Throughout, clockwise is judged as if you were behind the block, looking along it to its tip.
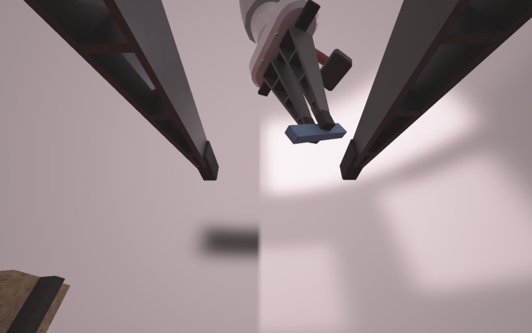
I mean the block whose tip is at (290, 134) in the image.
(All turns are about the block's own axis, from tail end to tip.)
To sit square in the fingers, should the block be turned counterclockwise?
yes
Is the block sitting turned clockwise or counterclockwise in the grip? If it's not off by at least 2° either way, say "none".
clockwise
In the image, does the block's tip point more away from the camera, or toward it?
toward
